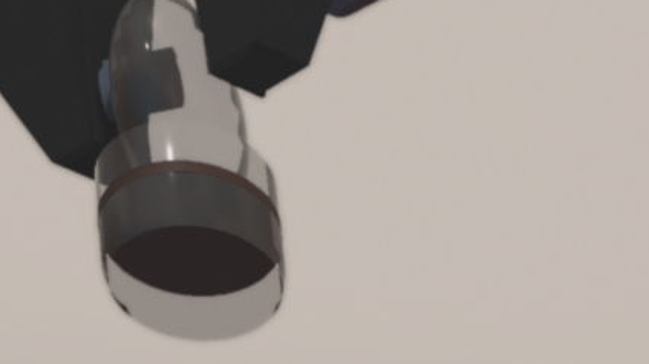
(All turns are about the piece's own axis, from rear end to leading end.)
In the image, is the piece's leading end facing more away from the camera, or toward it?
toward
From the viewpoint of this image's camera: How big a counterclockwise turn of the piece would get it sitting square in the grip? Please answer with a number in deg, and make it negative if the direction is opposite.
29
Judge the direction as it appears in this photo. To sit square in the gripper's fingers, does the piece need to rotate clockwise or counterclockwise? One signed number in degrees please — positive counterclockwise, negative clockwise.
29
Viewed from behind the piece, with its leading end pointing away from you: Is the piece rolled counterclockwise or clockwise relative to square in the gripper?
counterclockwise
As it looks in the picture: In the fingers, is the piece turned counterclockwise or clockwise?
clockwise
